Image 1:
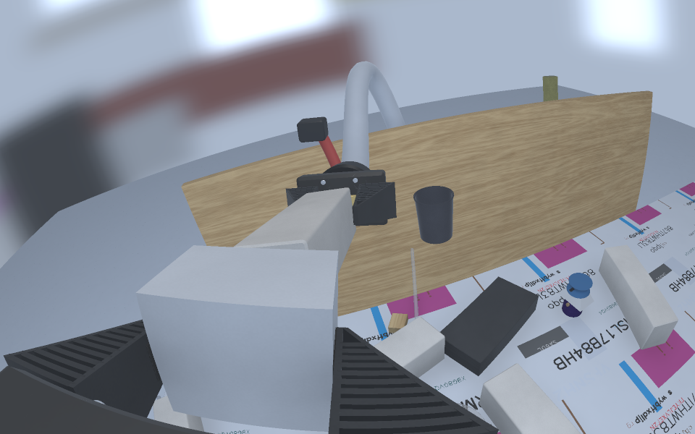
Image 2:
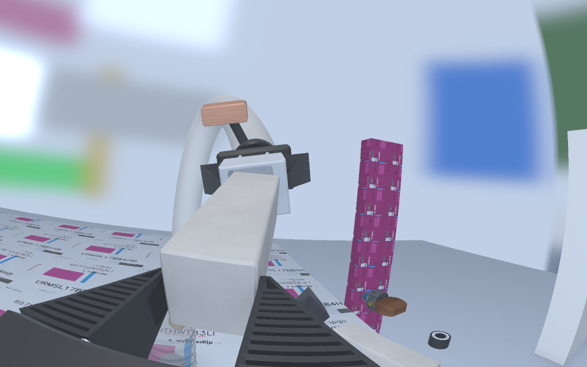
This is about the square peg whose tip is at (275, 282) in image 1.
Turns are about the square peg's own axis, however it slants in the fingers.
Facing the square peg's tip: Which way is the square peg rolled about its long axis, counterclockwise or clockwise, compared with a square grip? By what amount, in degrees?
4.5° counterclockwise
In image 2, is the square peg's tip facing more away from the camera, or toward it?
away
